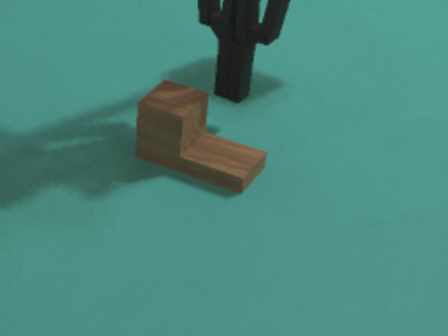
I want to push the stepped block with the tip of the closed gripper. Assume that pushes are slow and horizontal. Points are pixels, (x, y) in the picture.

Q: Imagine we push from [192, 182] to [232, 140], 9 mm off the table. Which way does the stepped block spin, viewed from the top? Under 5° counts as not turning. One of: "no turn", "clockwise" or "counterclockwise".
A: counterclockwise
